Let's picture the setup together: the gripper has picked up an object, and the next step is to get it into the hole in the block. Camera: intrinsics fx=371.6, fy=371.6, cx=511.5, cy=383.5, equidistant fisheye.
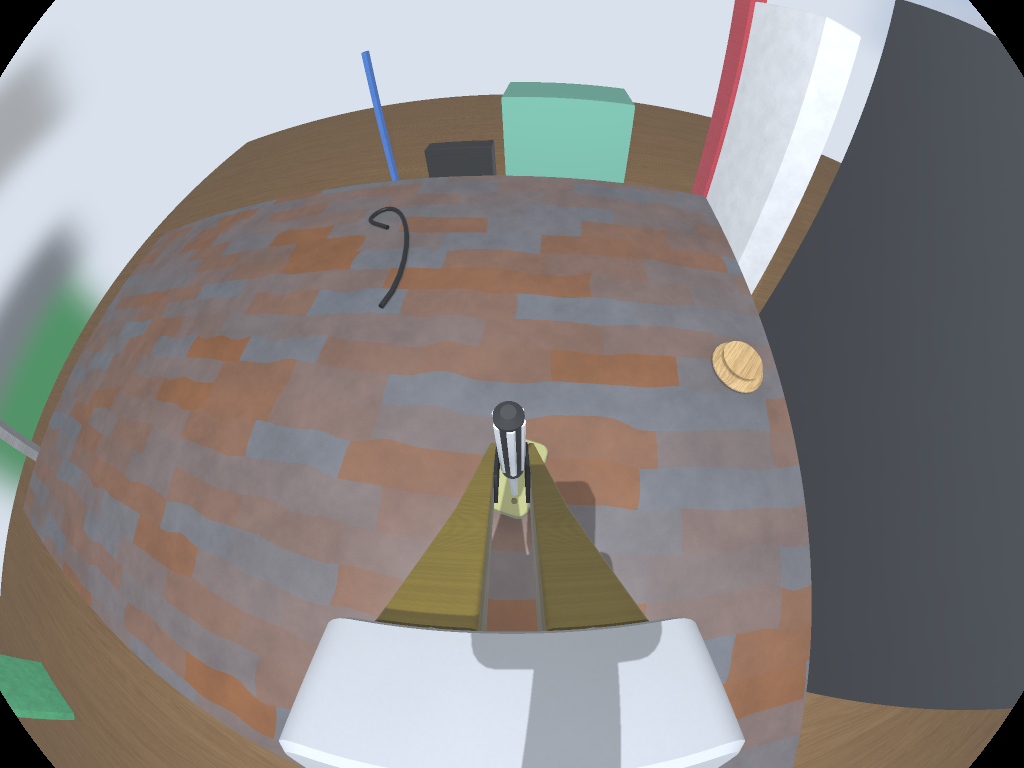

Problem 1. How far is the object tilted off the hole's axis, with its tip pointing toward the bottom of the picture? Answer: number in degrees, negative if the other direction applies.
-1

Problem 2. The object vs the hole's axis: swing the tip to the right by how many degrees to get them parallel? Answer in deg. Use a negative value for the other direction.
1

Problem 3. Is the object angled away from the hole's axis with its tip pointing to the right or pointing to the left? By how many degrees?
Left, 1 deg

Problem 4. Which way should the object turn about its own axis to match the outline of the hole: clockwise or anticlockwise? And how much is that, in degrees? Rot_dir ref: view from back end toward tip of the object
Unclear from this view: somewhere between 40 deg clockwise and 3 deg clockwise. A closer look or another angle would help.

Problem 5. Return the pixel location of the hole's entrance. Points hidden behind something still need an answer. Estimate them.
[514, 500]

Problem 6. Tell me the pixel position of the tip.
[514, 492]

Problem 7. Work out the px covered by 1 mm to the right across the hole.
1.4

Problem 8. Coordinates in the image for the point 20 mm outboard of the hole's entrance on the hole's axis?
[513, 494]

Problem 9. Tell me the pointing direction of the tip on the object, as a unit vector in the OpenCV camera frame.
[0.03, 0.50, 0.86]

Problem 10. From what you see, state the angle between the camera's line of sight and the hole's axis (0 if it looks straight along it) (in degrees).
13 deg

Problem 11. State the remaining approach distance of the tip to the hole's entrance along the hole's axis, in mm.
Hard to tell from nearly end-on: roughly 19 to 47 mm. A side view would settle it.

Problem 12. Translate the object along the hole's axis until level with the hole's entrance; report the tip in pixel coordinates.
[515, 501]

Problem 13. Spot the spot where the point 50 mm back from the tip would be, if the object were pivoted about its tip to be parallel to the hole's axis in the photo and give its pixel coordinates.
[511, 470]

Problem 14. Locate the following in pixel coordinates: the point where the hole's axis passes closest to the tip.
[513, 492]
